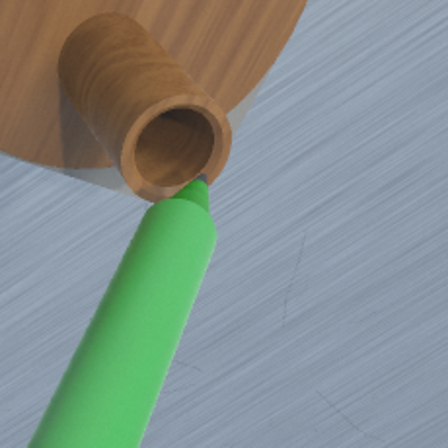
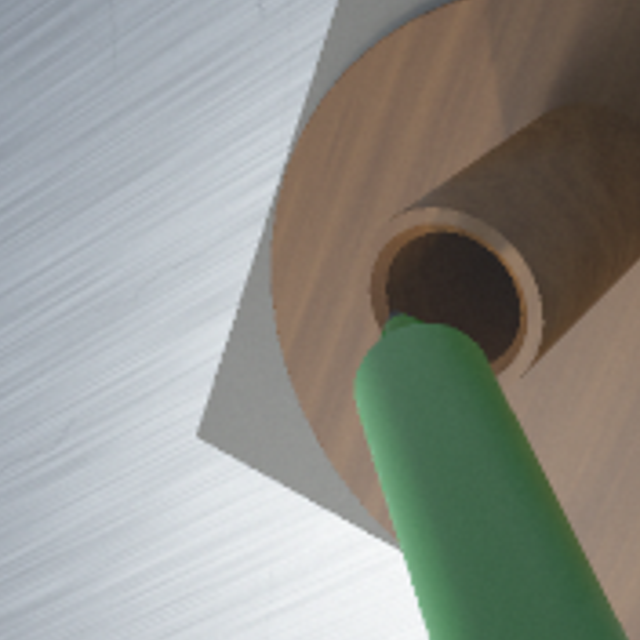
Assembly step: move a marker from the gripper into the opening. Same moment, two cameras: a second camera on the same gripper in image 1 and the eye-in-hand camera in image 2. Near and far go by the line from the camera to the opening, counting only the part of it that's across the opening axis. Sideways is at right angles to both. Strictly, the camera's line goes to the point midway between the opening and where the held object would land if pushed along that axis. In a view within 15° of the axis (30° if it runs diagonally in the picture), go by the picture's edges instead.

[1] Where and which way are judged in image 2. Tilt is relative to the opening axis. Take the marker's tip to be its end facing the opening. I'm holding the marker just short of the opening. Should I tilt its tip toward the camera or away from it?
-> Toward the camera.
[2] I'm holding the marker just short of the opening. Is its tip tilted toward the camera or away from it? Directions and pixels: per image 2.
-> Away from the camera.
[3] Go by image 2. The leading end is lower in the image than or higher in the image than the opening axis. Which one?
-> higher
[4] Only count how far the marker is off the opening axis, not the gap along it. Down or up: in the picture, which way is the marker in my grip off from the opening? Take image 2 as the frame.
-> up
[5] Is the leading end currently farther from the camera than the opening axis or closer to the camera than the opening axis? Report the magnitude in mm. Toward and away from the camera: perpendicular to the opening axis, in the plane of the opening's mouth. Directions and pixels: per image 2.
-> farther, 1 mm
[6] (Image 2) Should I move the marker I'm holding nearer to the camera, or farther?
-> I should move it nearer.
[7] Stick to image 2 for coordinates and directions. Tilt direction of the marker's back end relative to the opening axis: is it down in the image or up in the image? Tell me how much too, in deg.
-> down, 19.7°
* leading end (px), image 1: (203, 176)
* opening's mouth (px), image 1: (176, 151)
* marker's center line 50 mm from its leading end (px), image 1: (133, 334)
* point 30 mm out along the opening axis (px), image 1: (240, 230)
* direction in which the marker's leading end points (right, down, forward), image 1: [0.31, -0.62, 0.72]
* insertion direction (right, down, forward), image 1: [-0.26, -0.61, 0.74]
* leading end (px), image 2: (395, 316)
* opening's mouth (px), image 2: (448, 305)
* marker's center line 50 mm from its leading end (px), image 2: (477, 518)
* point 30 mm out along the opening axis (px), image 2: (316, 414)
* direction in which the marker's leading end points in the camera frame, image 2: [-0.31, -0.41, 0.86]
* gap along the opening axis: 8 mm
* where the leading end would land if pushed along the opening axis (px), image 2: (427, 290)
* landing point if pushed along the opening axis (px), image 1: (187, 157)
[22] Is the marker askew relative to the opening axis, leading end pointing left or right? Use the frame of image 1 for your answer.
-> right
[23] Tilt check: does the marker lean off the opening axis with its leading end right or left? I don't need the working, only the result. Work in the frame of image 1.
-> right
